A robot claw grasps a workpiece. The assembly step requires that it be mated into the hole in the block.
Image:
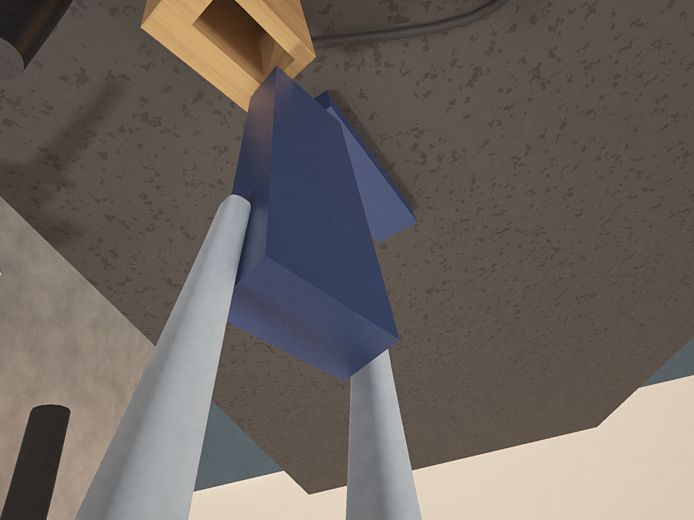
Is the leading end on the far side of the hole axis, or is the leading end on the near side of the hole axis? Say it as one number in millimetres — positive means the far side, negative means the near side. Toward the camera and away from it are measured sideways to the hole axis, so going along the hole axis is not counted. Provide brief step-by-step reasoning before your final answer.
Leading end at (296, 110), hole at (246, 43)
Gap along the axis ≈ 6.7 mm
Pushed straight in, it lands at (294, 102)
Its miss has a component of 63.8 px to the far side
Scale that way ≈ 2.29 px/mm
Offset = 63.8 / 2.29 = 27.9 mm
So: 27.9

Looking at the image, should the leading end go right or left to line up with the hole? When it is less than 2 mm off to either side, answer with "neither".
Left

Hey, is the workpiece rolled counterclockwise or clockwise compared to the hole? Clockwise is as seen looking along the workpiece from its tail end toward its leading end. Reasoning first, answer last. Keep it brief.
Across its leading end, its midline runs from (263, 81) to (327, 136)
Matched to the hole, that would run from (265, 79) to (324, 138)
So it's rolled about 5° counterclockwise
So: Counterclockwise

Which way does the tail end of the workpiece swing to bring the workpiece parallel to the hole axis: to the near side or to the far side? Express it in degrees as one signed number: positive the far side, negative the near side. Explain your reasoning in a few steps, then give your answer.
If it were straight, the workpiece would be seen about 32° from end-on
It's seen about 19° from end-on
Its tail end leans 32 - 19 = 13° to the near side, so its leading end points to the far side
So: 13

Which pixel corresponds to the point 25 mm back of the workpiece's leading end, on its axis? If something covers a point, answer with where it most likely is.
(297, 131)

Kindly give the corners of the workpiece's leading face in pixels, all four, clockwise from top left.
(276, 65), (340, 122), (314, 150), (250, 97)

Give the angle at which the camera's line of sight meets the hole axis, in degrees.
24

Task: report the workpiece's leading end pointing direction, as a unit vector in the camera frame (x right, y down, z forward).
[-0.11, -0.61, 0.79]
